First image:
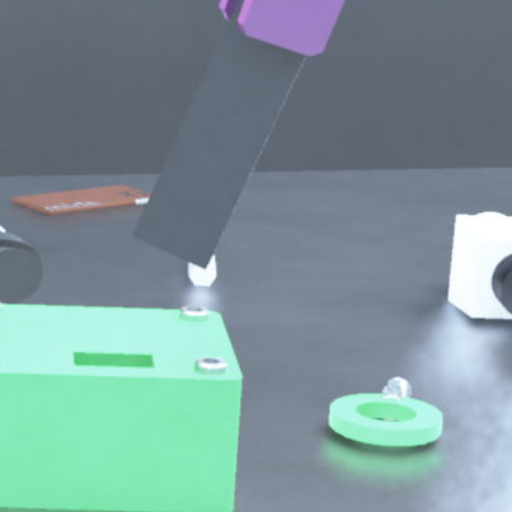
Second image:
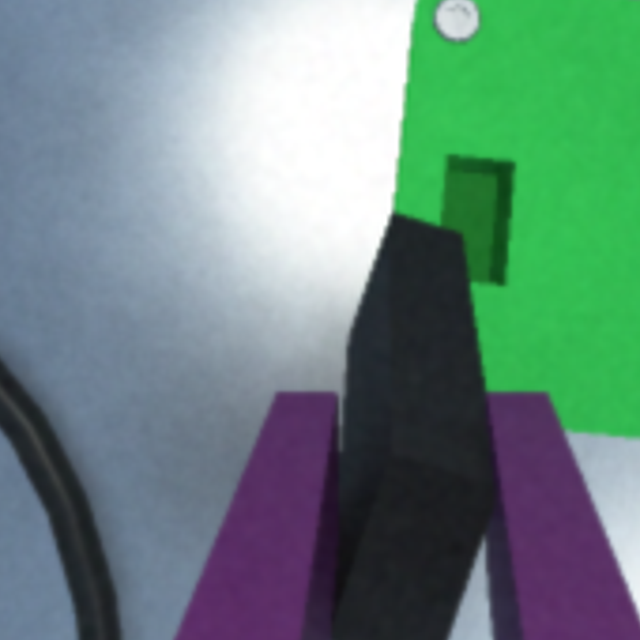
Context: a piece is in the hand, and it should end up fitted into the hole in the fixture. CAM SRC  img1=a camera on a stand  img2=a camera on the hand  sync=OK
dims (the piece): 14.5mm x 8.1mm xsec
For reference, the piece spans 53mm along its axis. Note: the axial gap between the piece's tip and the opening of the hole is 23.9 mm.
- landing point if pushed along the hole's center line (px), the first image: (164, 375)
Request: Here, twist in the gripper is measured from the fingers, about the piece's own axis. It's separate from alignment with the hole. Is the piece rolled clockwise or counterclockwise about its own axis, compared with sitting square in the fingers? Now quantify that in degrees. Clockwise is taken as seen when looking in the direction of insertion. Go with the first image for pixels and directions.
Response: 18.2 degrees clockwise
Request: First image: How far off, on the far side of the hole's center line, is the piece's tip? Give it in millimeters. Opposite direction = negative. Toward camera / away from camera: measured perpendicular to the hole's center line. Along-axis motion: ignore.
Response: -8.0
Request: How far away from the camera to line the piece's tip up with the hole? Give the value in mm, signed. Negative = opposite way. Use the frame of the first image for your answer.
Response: 8.0
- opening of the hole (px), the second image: (475, 219)
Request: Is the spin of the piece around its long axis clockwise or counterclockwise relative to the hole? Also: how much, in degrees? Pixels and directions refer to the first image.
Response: 11.8 degrees clockwise
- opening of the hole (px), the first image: (113, 359)
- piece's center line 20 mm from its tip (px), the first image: (217, 149)
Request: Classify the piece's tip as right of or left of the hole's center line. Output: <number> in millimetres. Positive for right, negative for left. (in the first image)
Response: 9.5
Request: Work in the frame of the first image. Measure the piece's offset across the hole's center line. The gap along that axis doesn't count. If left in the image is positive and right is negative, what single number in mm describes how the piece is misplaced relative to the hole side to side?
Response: -9.5 mm
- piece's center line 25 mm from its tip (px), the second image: (408, 389)
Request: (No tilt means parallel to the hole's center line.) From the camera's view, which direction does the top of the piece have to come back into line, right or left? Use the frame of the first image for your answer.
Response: Left
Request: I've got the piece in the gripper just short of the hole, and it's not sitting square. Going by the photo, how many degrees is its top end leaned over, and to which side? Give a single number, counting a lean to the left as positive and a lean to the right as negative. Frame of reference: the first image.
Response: -21.1°
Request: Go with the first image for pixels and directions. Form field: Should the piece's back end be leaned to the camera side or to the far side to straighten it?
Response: The back end should be leaned 2.7° to the camera side.
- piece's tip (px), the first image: (171, 249)
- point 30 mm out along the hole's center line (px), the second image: (499, 204)
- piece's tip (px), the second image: (405, 284)
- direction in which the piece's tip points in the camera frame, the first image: [-0.39, 0.89, 0.24]
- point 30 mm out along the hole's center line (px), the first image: (121, 204)
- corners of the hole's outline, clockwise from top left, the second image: (446, 153), (515, 161), (505, 286), (435, 278)
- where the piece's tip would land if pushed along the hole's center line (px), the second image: (398, 286)
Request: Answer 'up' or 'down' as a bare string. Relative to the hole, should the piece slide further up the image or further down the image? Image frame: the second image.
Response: up
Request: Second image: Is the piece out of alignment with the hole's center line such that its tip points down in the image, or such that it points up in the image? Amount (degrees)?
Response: 21.3 degrees up
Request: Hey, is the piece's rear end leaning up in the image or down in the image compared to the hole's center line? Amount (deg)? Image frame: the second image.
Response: 21.3 degrees down
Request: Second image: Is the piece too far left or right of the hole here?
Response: left
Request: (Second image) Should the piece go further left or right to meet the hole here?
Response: right
